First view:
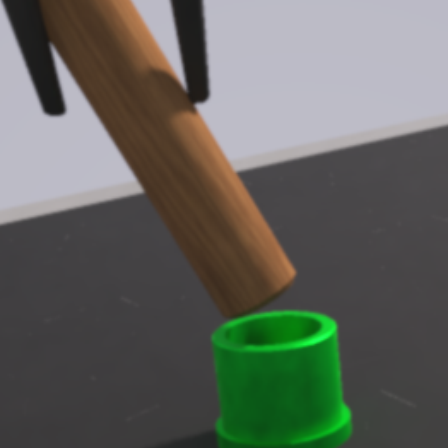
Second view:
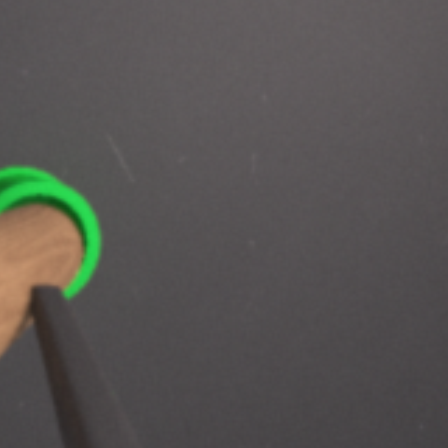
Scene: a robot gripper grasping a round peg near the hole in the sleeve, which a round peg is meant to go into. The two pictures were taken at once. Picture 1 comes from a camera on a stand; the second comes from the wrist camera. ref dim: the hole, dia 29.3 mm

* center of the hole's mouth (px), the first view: (273, 329)
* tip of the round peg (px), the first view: (262, 299)
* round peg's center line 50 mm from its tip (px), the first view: (171, 152)
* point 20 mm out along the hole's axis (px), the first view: (266, 264)
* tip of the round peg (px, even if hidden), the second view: (37, 250)
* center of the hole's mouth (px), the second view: (38, 245)
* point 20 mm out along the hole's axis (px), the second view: (55, 257)
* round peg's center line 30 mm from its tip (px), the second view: (8, 268)
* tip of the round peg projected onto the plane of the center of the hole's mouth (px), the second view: (30, 245)
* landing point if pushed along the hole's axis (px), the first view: (265, 330)
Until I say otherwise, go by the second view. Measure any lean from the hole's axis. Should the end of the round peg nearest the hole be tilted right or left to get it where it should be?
left
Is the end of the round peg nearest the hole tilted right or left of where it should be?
right
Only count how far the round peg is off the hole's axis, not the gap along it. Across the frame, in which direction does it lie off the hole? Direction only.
left
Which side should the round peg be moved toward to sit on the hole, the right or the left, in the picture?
right
